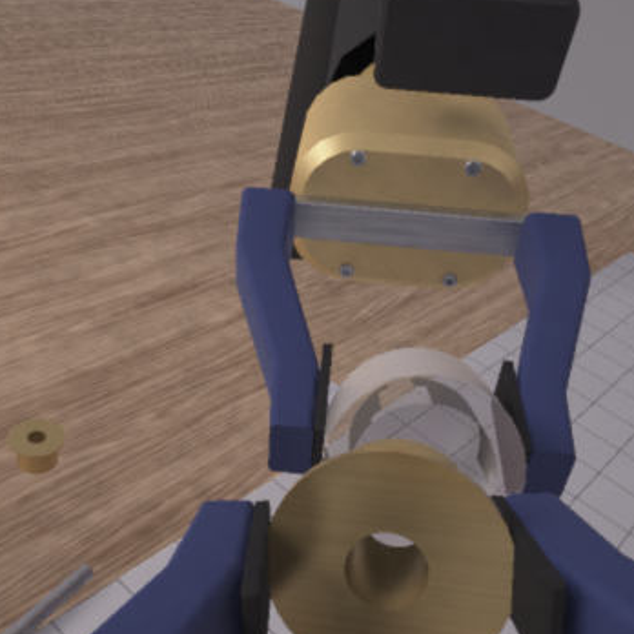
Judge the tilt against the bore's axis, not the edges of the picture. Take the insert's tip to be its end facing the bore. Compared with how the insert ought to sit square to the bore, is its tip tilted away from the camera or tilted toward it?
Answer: Away from the camera

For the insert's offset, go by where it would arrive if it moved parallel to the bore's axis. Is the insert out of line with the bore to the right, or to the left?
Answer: left

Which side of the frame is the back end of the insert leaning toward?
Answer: Left

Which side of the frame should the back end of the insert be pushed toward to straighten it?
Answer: Right

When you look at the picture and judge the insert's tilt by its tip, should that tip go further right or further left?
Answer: The tip should go further left.
